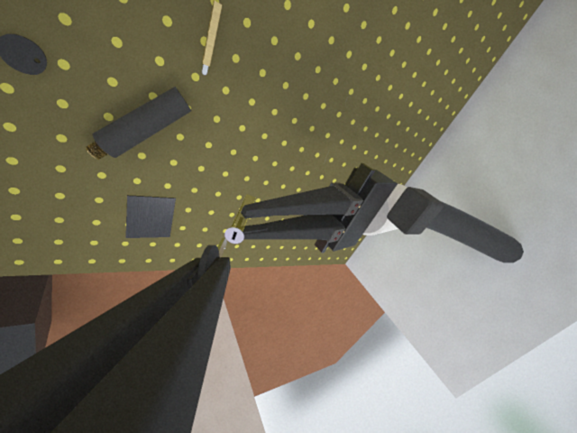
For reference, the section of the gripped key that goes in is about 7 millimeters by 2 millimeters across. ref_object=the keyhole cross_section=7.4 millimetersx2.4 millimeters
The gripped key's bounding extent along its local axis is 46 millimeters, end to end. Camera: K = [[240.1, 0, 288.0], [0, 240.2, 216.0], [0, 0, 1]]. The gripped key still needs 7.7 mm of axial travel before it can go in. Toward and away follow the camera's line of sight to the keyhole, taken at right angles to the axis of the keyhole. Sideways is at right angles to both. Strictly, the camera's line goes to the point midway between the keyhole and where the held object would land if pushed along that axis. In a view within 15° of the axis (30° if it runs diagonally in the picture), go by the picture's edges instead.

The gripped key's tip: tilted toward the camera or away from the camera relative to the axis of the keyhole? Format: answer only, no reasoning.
away
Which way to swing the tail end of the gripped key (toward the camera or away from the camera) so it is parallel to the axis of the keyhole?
away
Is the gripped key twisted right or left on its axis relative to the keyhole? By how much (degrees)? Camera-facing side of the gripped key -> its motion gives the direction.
Can't tell exactly from this view: somewhere between 42° left and 13° left. A closer look or another angle would help.
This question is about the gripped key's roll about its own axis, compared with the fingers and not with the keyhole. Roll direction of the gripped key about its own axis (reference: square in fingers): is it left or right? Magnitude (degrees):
Can't tell exactly from this view: somewhere between 16° left and 13° right. I'd look again from closer, or from another side.
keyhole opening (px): (234, 235)
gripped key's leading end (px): (225, 240)
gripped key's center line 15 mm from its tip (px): (218, 253)
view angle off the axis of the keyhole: 39°
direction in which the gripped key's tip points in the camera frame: [0.00, -0.41, 0.91]
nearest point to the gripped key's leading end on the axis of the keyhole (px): (231, 242)
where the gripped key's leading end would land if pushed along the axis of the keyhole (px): (228, 233)
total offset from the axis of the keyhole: 4.1 mm
